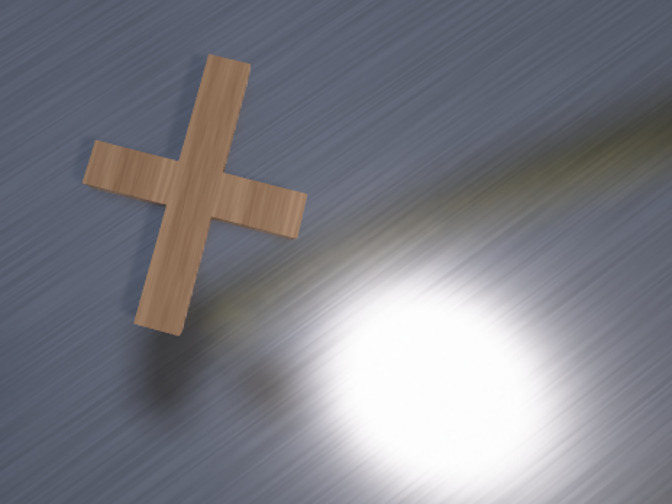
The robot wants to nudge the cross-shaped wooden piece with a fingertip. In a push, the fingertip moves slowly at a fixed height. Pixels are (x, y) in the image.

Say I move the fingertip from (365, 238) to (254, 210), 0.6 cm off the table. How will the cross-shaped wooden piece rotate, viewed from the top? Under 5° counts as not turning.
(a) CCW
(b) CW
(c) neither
c
